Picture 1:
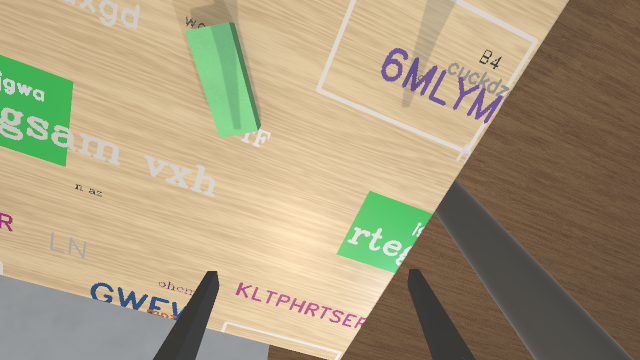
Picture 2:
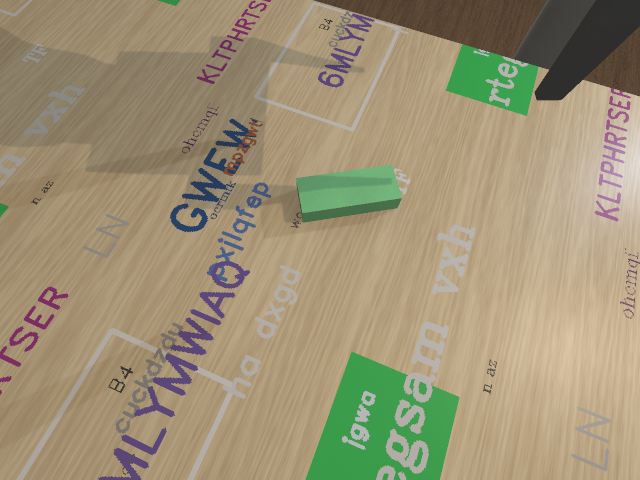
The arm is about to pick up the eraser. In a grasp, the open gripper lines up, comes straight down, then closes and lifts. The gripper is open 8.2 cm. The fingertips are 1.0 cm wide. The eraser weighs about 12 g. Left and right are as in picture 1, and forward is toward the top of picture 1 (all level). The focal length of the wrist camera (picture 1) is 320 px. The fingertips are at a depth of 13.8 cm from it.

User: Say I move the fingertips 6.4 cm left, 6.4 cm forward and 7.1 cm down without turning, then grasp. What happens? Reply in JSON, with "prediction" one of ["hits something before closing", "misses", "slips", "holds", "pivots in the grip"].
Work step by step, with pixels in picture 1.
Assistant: Open fingertips: (118, 97) and (270, 97)
Their height above the table: 0.6 cm
Way in: clear.
The fingers overlap it by 0.6 cm from their tips.
Width at the pads: 2.3 cm
Once gripped, the pads press on it about 5° from head-on.
Weight: about 12 g
Center of mass: (226, 82), 0.8 cm horizontally from the middle of where it's gripped
The pads can hold that.
Answer: {"prediction": "holds"}

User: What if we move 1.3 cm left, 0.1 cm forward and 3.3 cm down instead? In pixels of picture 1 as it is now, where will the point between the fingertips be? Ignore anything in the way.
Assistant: (288, 232)

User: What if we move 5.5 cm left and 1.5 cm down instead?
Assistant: (196, 257)

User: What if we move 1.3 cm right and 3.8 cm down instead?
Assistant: (337, 227)

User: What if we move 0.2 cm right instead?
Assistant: (318, 277)
